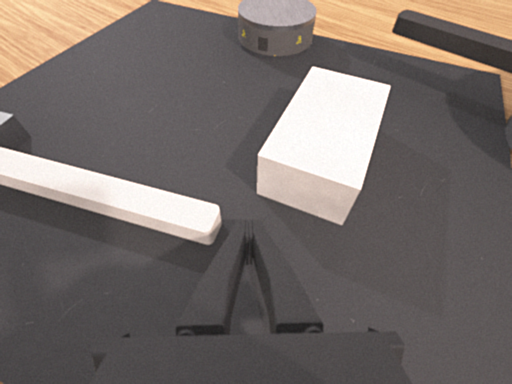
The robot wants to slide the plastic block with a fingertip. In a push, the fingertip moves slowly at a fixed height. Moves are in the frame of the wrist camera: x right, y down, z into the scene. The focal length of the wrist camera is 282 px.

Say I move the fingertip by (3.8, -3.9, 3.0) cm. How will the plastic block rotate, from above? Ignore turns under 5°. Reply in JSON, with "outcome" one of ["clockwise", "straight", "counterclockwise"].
{"outcome": "straight"}
